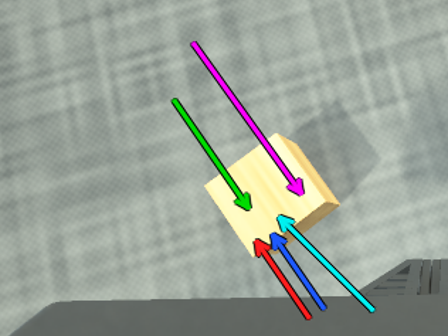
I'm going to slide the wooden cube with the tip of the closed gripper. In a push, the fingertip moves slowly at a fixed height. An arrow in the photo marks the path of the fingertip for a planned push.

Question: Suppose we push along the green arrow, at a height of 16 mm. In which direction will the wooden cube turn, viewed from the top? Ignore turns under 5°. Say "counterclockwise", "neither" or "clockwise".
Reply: counterclockwise
